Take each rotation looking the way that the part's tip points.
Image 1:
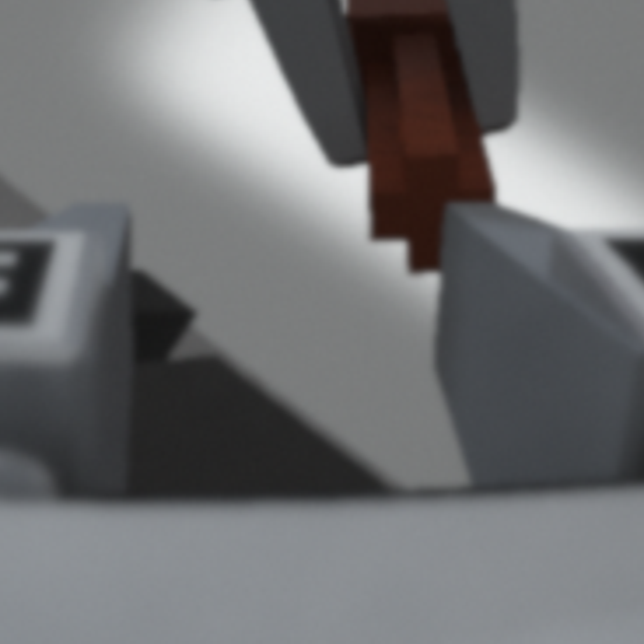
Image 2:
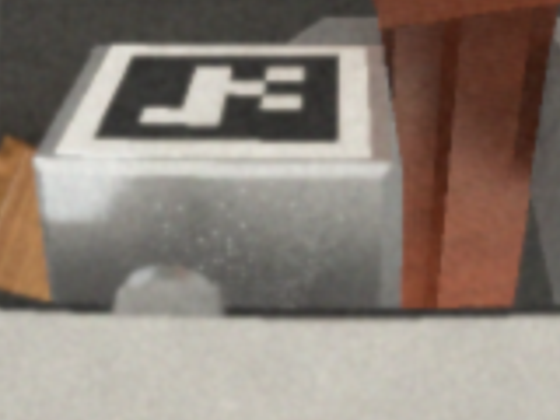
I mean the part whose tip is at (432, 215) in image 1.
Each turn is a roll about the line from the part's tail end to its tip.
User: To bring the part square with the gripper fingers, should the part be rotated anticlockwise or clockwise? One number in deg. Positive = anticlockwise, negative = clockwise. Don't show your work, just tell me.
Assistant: -12
